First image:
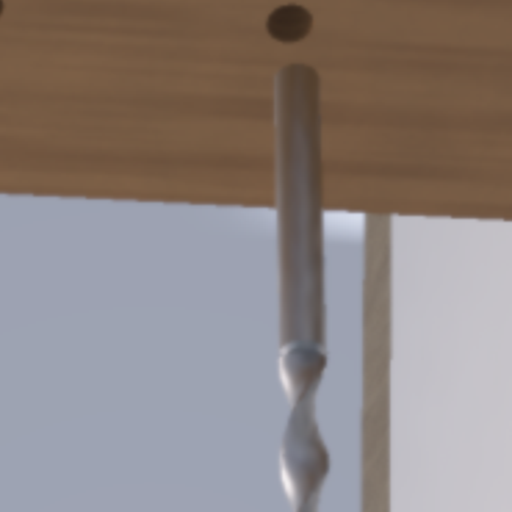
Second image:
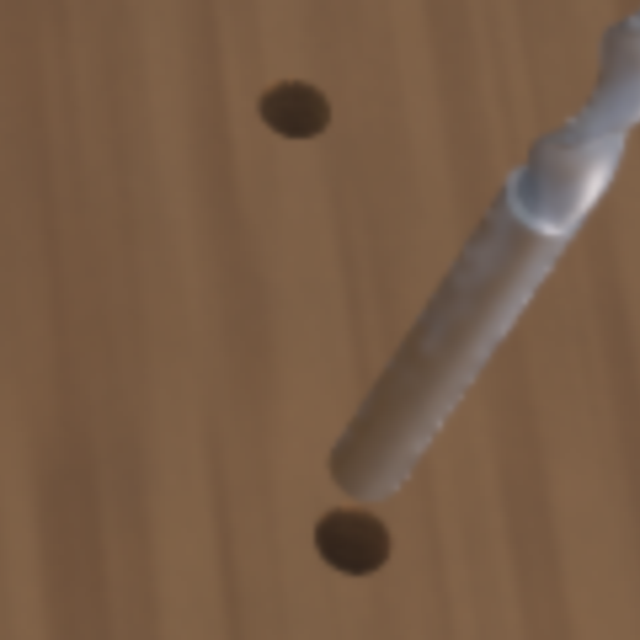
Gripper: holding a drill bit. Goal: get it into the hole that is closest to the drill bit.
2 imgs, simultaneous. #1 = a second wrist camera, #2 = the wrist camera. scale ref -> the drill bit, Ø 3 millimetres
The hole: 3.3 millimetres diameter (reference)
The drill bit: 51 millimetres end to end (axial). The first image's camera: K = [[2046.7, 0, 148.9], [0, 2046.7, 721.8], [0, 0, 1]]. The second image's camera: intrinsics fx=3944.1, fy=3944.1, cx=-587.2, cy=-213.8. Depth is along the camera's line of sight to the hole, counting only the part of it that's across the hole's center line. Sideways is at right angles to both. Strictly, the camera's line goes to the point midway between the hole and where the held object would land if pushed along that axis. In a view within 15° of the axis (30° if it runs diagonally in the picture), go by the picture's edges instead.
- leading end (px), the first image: (296, 76)
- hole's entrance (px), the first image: (289, 23)
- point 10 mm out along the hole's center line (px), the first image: (295, 125)
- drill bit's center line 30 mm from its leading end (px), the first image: (305, 452)
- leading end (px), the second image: (362, 471)
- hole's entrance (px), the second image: (352, 539)
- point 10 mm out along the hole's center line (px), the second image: (401, 432)
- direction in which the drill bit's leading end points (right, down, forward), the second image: [-0.10, 0.58, 0.81]
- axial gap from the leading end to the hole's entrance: 6.1 mm
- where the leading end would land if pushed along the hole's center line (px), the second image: (334, 537)
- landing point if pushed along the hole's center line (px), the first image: (293, 14)

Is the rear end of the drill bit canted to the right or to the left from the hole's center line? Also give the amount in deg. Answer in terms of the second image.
right, 5 degrees

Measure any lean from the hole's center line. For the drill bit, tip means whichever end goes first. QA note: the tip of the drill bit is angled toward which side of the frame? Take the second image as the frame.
Left

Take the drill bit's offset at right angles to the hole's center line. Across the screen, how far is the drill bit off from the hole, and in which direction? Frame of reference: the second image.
0.7 mm to the left

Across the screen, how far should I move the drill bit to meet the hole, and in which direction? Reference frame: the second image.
0.7 mm to the right

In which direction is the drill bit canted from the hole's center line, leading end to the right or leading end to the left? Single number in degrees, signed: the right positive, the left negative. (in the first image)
1
